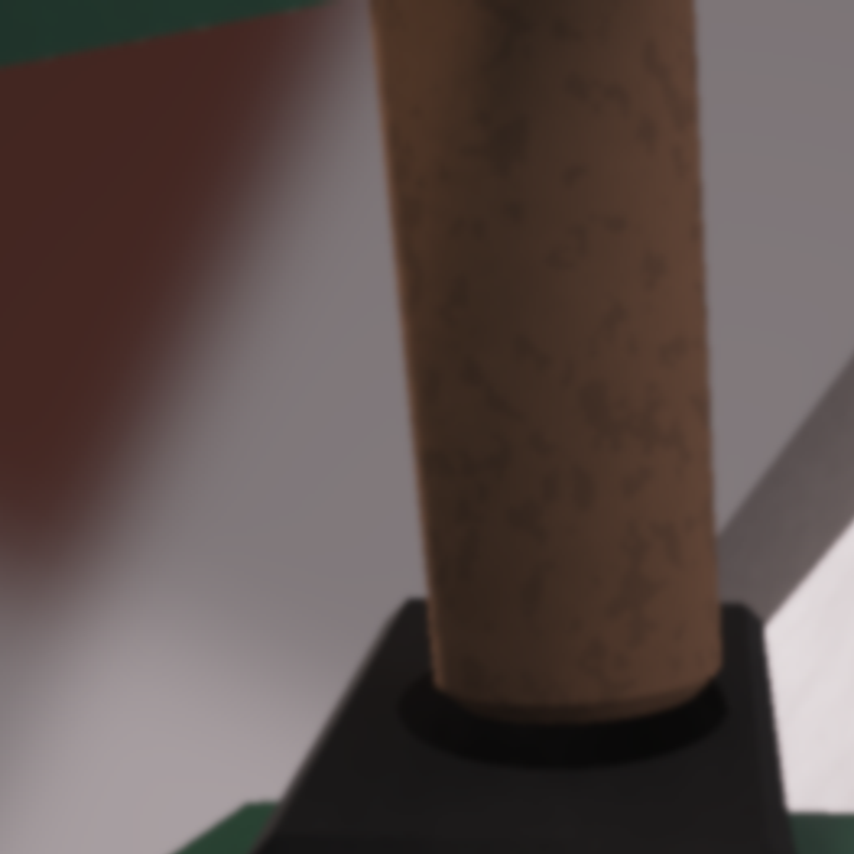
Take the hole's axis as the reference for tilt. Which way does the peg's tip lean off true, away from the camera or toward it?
Toward
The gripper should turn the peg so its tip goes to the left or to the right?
So the tip goes to the left.
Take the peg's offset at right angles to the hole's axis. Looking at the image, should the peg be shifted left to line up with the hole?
Yes
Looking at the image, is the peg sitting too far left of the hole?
No
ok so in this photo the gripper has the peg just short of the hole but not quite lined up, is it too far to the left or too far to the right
too far to the right
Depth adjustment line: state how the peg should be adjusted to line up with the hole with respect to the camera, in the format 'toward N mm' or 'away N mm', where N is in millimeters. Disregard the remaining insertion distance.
away 2 mm
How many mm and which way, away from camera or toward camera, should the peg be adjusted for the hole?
2 mm away from the camera.
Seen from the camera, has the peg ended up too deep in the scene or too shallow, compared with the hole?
Too shallow
